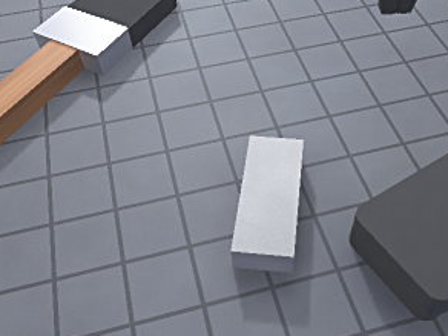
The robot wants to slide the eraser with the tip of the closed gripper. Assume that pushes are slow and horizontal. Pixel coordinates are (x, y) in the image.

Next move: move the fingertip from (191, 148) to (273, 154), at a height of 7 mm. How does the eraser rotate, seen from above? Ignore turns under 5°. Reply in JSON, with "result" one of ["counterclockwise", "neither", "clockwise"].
{"result": "clockwise"}
